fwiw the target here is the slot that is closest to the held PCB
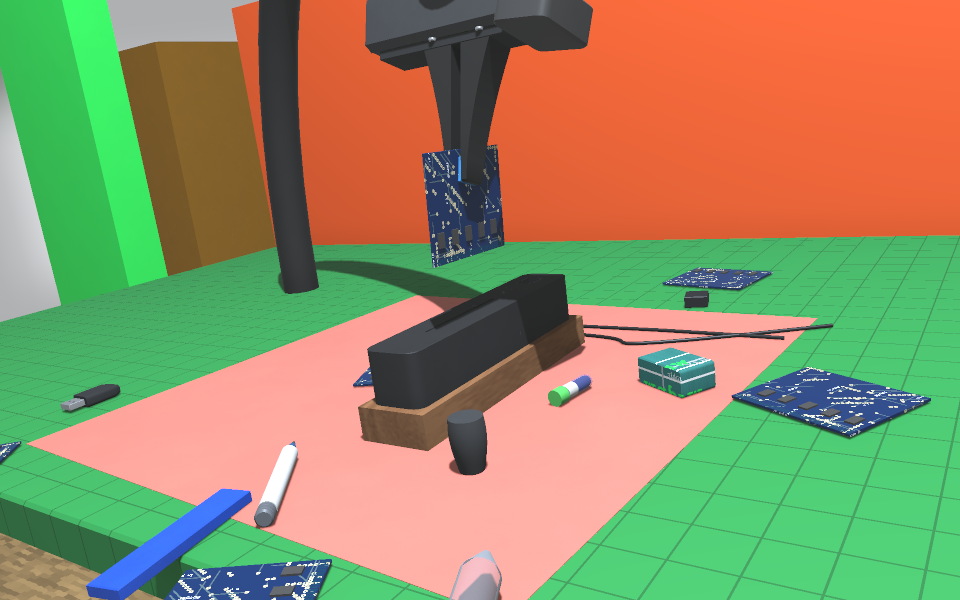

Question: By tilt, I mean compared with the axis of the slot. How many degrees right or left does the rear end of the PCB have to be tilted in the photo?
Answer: 2.7° left.
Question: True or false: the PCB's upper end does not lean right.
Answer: false
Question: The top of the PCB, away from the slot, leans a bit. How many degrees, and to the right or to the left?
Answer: 2.7° to the right
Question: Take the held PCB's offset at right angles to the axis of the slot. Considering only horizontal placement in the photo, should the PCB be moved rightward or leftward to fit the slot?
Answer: It should be moved leftward.
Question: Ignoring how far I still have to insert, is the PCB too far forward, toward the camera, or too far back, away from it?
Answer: It's too far forward.
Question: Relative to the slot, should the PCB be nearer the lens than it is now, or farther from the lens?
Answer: Farther
